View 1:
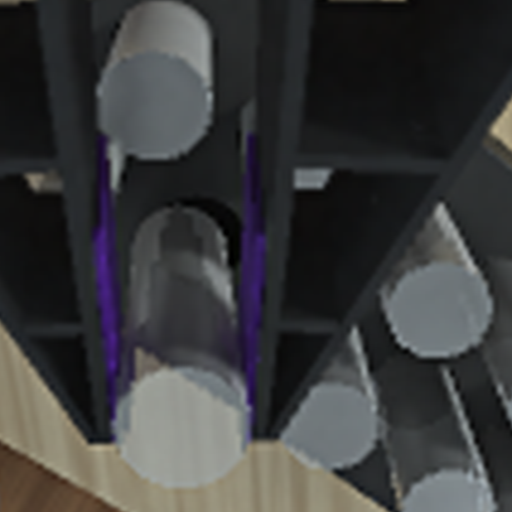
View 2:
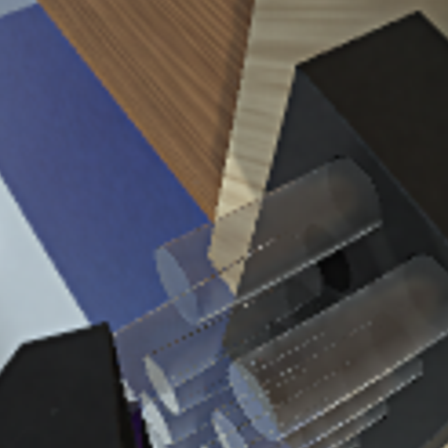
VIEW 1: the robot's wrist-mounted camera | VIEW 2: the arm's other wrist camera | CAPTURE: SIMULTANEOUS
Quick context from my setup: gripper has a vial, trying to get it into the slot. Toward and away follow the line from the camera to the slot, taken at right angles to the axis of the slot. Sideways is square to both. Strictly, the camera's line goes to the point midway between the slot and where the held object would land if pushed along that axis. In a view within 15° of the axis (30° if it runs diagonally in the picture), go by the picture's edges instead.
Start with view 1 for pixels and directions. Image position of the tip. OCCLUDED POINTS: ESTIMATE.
[179, 247]

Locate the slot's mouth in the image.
[198, 240]

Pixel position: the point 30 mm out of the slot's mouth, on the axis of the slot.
[197, 314]

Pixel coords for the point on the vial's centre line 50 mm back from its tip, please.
[181, 362]

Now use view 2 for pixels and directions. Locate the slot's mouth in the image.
[327, 258]

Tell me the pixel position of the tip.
[301, 263]

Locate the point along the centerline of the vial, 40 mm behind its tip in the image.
[136, 365]

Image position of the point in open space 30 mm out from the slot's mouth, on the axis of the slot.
[203, 323]

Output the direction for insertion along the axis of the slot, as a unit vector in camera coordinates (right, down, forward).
[0.88, -0.35, 0.31]

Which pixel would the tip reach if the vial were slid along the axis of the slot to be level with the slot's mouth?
[328, 248]

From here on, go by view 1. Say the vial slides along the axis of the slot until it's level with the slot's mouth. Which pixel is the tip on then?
[180, 232]

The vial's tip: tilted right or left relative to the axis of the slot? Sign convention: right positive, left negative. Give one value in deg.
-1

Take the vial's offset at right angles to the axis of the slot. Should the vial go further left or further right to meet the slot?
right

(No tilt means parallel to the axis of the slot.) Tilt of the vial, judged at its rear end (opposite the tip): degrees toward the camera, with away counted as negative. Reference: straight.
5°

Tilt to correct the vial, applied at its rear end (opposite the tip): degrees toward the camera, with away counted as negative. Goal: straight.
-5°

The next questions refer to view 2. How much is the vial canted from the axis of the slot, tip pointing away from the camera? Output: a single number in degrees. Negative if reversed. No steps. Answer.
3
